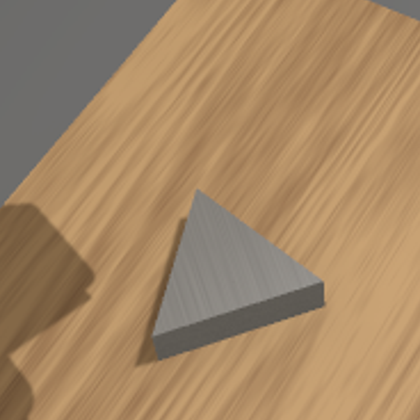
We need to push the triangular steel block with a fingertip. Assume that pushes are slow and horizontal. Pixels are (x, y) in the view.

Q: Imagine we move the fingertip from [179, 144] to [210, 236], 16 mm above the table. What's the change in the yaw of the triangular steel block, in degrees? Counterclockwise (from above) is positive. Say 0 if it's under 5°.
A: 0

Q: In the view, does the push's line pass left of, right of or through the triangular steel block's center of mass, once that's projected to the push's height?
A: Through it

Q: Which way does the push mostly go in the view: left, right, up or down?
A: down
